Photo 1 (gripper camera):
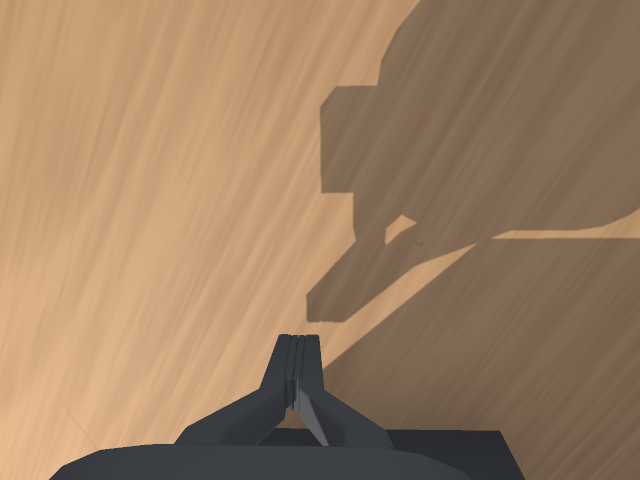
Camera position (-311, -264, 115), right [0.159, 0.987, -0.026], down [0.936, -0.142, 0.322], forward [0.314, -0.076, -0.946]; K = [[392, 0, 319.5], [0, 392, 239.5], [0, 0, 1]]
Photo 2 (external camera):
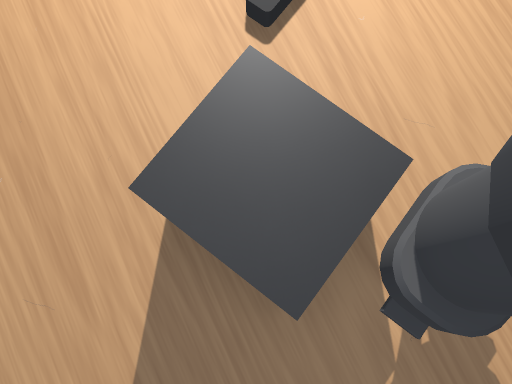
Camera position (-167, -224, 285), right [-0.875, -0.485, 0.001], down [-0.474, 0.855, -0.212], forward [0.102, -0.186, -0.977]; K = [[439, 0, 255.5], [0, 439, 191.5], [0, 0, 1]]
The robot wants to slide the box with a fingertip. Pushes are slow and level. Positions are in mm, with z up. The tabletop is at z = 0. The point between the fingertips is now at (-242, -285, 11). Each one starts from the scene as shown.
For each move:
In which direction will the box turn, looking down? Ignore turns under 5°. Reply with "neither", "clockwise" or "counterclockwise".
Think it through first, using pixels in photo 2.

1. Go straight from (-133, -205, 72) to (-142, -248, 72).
Center of mass: (269, 193)
Path: (172, 286) to (234, 217)
Looking along the push, its line passes 1 mm left of the center of mass.
That leaves almost no lever to turn it.
Answer: neither

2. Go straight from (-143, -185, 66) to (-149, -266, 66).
Center of mass: (269, 193)
Path: (171, 335) to (263, 195)
The line of the push goes through the center of mass.
That leaves almost no lever to turn it.
Answer: neither
